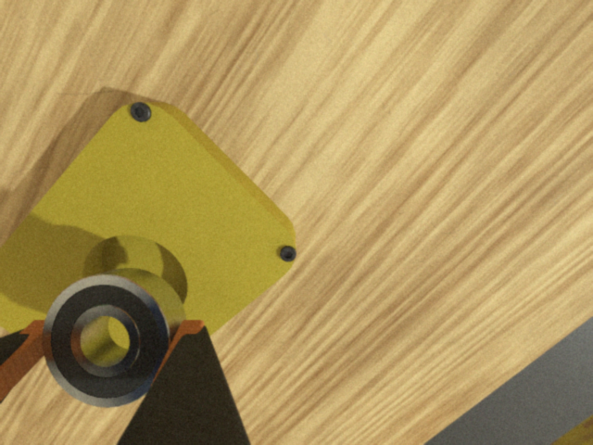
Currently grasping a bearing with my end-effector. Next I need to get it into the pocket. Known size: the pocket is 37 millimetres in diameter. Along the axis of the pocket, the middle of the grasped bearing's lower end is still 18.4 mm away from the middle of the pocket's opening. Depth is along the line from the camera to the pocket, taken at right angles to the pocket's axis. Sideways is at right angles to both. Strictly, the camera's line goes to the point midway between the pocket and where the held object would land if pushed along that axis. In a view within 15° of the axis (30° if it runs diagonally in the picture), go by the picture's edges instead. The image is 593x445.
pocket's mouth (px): (135, 282)
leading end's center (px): (129, 326)
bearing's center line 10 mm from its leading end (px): (109, 338)
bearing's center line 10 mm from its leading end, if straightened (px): (113, 350)
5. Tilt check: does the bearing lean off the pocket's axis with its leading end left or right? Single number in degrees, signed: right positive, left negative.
16
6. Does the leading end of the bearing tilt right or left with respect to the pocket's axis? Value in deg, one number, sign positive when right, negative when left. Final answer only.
16
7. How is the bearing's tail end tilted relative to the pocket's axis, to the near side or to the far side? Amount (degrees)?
near side, 14 deg
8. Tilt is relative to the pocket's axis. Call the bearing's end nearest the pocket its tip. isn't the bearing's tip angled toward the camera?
no
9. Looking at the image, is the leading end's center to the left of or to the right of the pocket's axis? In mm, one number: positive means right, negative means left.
7.1
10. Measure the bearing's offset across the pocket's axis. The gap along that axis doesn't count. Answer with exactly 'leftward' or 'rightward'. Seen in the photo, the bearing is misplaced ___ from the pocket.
rightward
